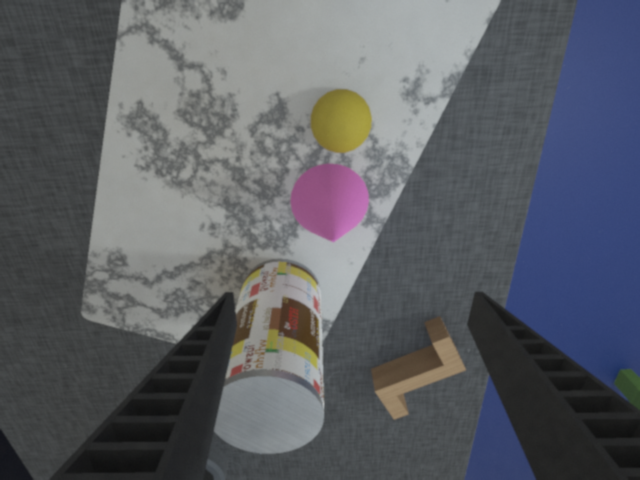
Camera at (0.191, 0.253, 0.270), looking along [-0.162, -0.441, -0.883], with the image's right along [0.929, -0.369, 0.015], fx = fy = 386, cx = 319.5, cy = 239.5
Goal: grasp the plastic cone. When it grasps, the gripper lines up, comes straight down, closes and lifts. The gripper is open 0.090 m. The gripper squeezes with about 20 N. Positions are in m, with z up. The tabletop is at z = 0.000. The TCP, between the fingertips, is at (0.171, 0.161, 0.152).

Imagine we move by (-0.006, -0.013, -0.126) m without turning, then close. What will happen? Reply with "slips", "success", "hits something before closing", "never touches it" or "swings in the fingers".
success

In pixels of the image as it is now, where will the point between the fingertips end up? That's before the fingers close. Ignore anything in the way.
(334, 210)

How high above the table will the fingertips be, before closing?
0.026 m
